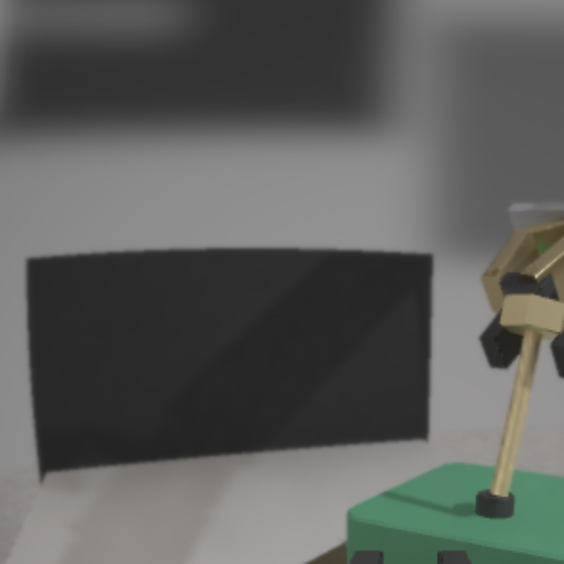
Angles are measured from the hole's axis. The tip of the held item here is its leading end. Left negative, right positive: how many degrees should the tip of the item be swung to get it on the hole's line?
9°
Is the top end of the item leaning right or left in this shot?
Right.
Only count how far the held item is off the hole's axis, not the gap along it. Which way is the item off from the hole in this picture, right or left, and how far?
Right, 0.9 mm
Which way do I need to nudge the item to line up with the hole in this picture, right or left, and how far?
Left, 0.9 mm
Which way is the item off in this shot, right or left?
It's off to the right.
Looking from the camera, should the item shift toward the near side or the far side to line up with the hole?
Far side
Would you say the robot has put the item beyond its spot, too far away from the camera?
No
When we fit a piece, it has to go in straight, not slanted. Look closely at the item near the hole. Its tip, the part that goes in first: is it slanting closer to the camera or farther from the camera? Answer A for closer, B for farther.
A
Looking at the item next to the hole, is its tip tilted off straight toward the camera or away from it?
Its tip is tilted off toward the camera.
